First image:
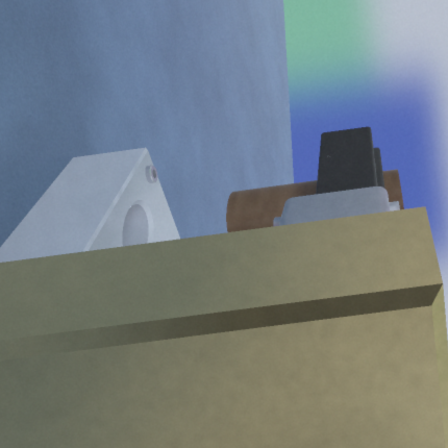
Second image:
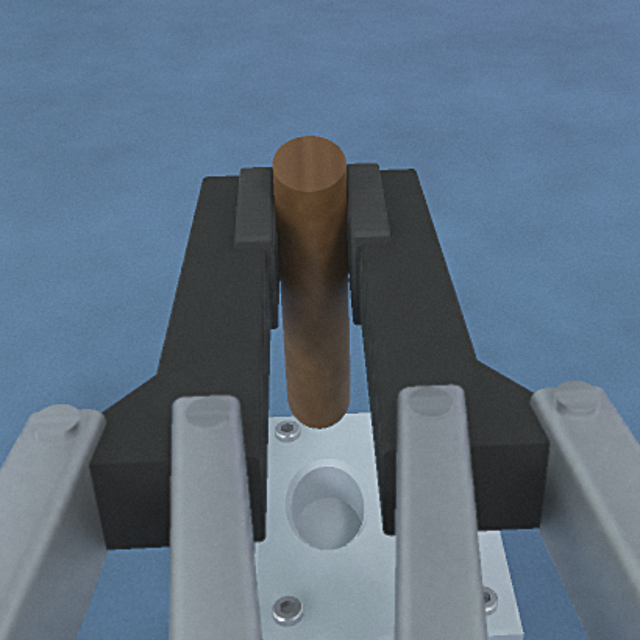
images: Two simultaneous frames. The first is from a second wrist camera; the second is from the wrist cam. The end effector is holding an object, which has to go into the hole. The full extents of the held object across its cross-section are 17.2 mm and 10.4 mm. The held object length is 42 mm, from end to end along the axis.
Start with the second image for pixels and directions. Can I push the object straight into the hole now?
Yes. It's lined up and straight, so guide it straight in.
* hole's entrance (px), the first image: [139, 233]
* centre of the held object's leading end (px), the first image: [233, 216]
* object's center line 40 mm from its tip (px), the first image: [392, 194]
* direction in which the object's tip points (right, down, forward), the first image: [-0.99, 0.13, 0.02]
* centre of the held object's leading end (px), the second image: [318, 393]
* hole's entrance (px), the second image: [327, 502]
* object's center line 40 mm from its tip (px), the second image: [309, 175]
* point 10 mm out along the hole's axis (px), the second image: [326, 460]
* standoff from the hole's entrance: 24.1 mm
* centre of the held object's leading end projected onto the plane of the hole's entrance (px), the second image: [323, 498]
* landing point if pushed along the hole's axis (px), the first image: [139, 229]
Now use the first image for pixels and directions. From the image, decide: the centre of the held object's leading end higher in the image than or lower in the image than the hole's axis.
higher
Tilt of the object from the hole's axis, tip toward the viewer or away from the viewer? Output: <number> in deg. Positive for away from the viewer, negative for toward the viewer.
0
